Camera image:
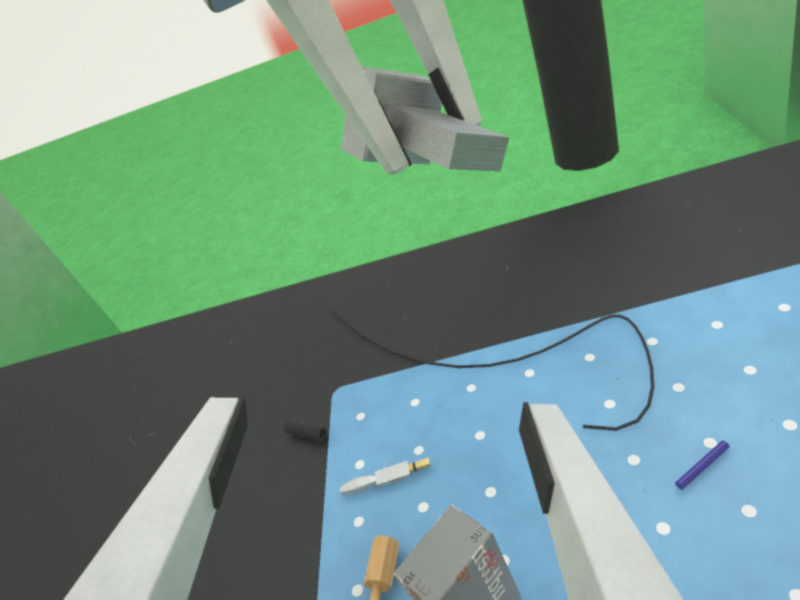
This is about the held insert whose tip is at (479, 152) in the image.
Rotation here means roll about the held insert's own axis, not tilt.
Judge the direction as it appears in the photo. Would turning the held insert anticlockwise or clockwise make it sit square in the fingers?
Anticlockwise
